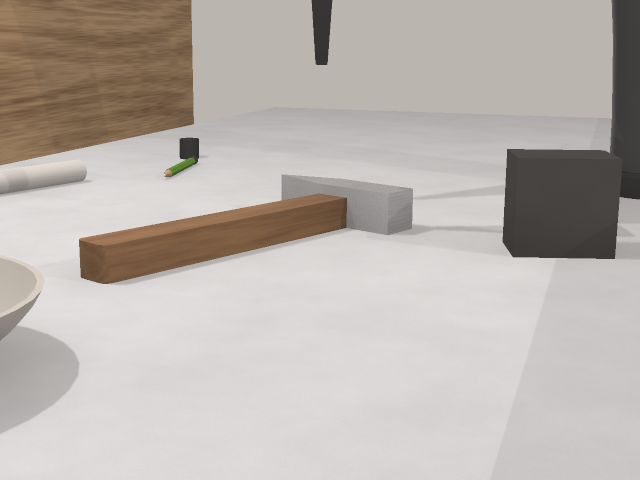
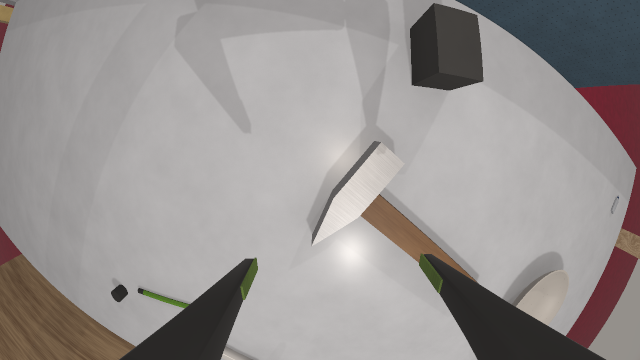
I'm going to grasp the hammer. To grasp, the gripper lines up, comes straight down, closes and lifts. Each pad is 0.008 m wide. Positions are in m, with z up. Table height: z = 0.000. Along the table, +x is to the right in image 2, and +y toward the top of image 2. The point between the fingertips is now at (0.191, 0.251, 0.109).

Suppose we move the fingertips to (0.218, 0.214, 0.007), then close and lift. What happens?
A finger hits the hammer on the way in.
